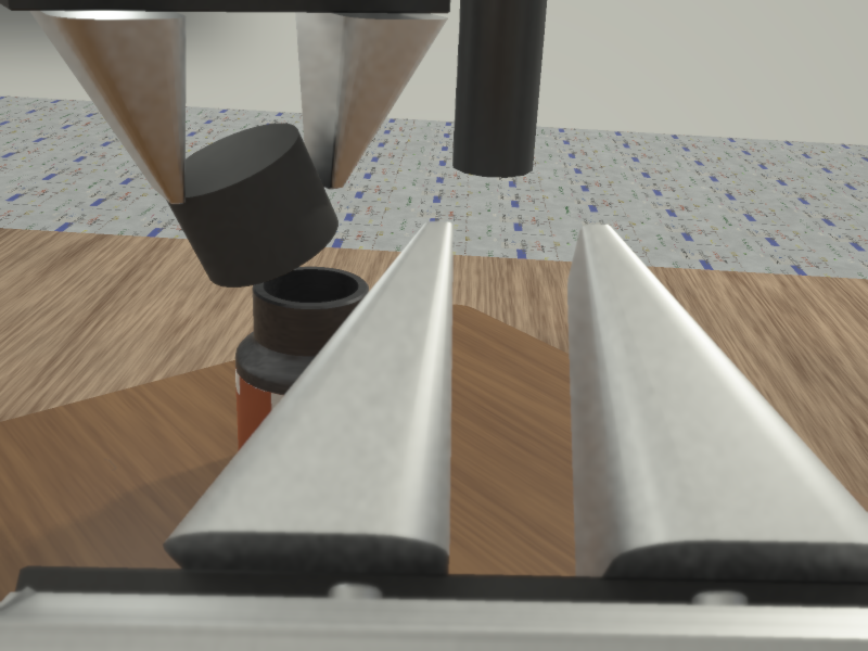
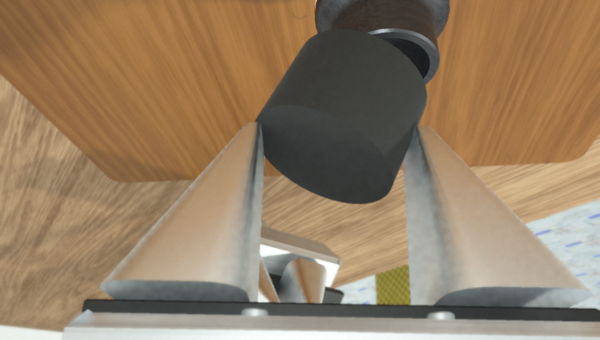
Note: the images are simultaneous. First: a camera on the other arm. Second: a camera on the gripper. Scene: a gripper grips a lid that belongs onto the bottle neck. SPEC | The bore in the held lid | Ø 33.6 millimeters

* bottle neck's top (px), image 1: x=311, y=285
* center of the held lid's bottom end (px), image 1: x=273, y=247
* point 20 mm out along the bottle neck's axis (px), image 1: x=310, y=215
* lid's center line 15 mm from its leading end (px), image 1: x=250, y=199
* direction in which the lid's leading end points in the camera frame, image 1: [0.32, 0.79, 0.52]
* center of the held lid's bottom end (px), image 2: x=359, y=84
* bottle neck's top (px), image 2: x=385, y=69
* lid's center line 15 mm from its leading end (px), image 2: x=339, y=123
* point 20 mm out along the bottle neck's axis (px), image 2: x=389, y=124
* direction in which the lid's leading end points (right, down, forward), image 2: [0.42, -0.78, 0.47]
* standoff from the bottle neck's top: 10.5 mm
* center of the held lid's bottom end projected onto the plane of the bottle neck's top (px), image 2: x=358, y=55
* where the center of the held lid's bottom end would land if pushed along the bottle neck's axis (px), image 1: x=274, y=283

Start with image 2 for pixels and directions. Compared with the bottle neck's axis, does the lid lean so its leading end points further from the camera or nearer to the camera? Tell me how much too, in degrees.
7° further

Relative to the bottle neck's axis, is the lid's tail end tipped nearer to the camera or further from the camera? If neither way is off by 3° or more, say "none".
nearer

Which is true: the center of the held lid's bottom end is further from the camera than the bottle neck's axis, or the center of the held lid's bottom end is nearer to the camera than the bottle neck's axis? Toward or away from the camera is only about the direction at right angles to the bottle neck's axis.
nearer

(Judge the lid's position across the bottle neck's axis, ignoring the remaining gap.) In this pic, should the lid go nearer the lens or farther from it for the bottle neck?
Farther

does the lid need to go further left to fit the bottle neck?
no

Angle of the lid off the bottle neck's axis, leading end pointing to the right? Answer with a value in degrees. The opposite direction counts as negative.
+23
